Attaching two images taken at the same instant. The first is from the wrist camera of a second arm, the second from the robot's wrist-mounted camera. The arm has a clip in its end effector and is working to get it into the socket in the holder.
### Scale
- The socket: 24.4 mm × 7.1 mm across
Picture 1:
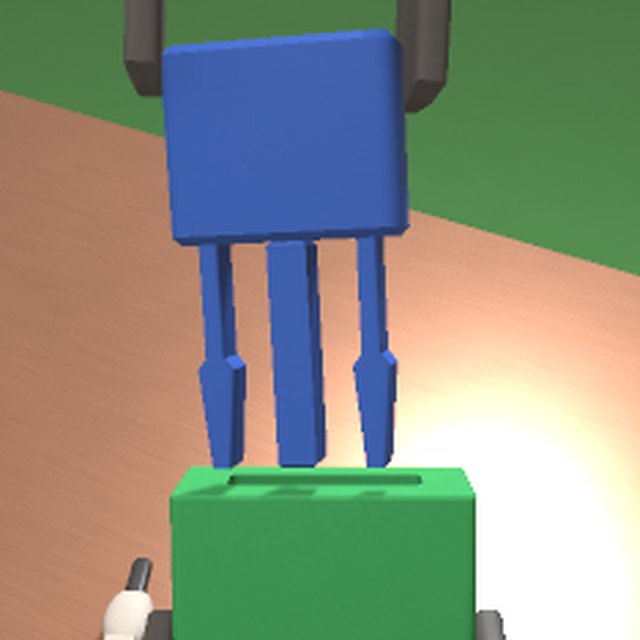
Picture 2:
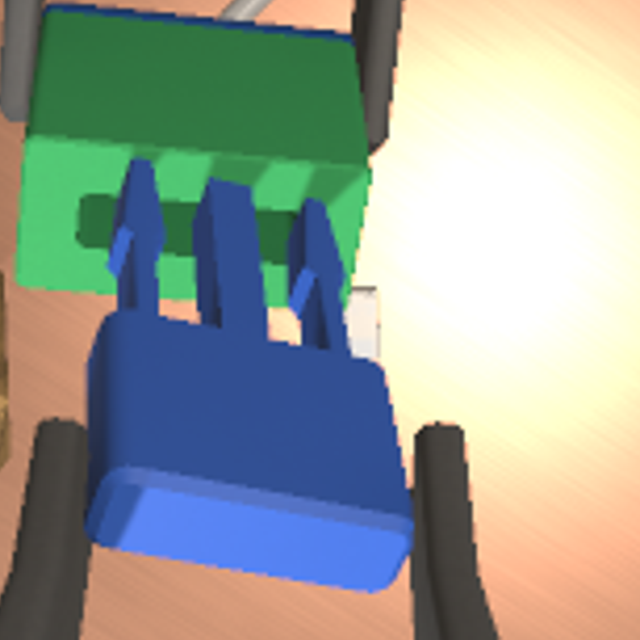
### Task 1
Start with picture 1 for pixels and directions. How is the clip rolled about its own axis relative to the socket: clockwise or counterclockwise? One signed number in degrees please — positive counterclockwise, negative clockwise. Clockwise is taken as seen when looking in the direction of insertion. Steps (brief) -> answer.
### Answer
Across its tip, its midline runs from (219, 464) to (389, 462)
Matched to the socket, that would run from (216, 467) to (390, 459)
So it's rolled about 11° clockwise
Final answer: -11
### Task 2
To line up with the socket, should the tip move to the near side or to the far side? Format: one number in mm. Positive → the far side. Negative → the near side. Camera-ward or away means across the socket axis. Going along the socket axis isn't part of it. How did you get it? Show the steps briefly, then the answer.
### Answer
Picture 1: tip at (303, 463), socket at (325, 479)
Picture 2: tip at (221, 203), socket at (191, 229)
Let g be the gap along the axis, d the offset away from picture 1's camera, and s the offset to the right in picture 1
s ≈ -2.7 mm
In picture 1 it looks 1.9 mm out along the axis: 0.98 g + 0.2 d = 1.9
In picture 2 it looks -2.8 mm out along the axis: 0.57 g + 0.82 d - 0.06 s = -2.8
Solving: g = 3.1 mm, d = -5.8 mm
Final answer: +5.8
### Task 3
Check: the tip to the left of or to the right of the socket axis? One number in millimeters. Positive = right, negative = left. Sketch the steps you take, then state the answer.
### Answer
Tip at (303, 463), socket at (325, 479)
Gap along the axis ≈ 3.1 mm
Pushed straight in, it lands at (303, 488)
Its miss has a component of 21.5 px left
Scale that way ≈ 8.07 px/mm
Offset = 21.5 / 8.07 = 2.7 mm
Final answer: -2.7
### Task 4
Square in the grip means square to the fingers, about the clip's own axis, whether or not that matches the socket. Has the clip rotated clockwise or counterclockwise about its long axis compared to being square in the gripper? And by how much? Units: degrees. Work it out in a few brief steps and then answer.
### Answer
Across its tip, its midline runs from (219, 464) to (389, 462)
Square in the fingers, that would run from (215, 469) to (389, 458)
So it's rolled about 18° clockwise
Final answer: 18° clockwise
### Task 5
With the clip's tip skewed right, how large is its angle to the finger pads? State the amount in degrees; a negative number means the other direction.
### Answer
+5
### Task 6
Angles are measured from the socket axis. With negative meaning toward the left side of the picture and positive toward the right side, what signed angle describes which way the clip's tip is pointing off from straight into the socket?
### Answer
+3°
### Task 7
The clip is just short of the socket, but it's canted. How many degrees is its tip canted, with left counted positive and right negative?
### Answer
-3°
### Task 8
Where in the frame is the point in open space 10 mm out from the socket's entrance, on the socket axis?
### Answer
(324, 400)
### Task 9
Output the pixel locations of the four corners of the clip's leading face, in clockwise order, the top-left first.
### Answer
(212, 469), (226, 460), (393, 458), (385, 467)
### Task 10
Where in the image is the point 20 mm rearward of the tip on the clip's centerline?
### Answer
(294, 298)
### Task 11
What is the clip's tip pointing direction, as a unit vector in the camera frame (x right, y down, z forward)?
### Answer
[0.05, 0.99, 0.16]
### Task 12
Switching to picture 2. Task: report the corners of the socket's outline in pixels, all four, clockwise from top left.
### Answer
(79, 191), (308, 212), (299, 266), (74, 247)
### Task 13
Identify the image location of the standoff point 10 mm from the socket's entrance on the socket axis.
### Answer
(191, 285)
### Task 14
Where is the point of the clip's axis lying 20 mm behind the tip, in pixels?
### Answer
(232, 321)
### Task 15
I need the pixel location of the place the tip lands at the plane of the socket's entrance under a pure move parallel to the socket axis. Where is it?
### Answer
(220, 186)
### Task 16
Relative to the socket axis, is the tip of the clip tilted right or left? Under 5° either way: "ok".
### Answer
ok
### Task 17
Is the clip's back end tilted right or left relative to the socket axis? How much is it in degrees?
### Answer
3° right
